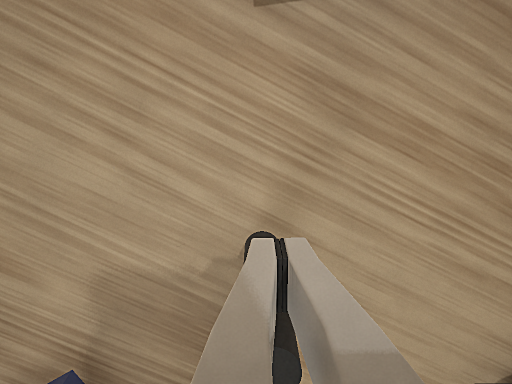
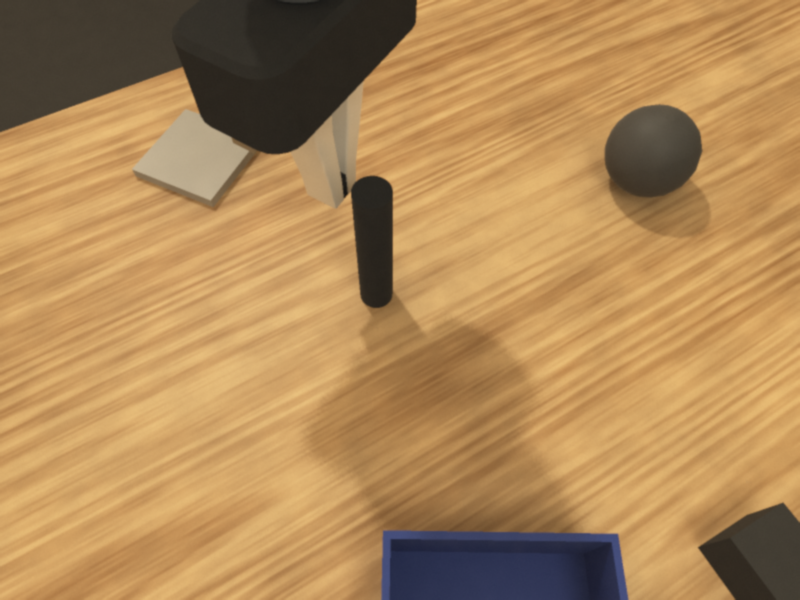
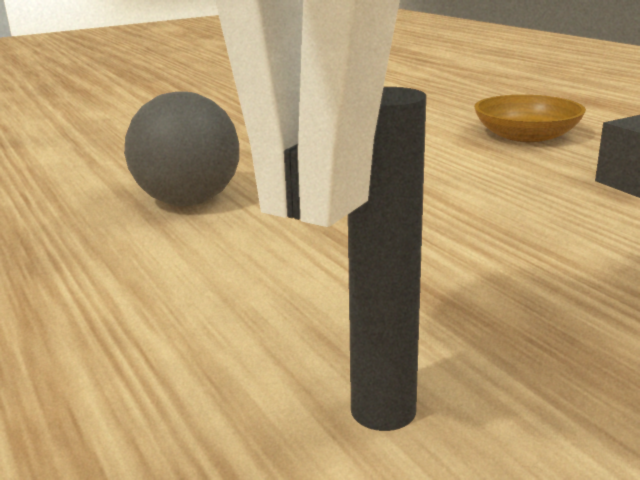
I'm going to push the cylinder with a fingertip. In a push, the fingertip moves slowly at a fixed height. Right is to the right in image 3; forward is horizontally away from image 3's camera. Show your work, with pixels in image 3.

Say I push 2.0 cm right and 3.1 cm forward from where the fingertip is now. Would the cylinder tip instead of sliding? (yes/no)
Center of mass: [384, 268]
Path: [315, 205] to [377, 166]
The push is 9.1 cm up, and the edge of the base is 1.2 cm past the center of mass.
Tipping takes table friction over about 0.1, and most tables have more.
Answer: yes
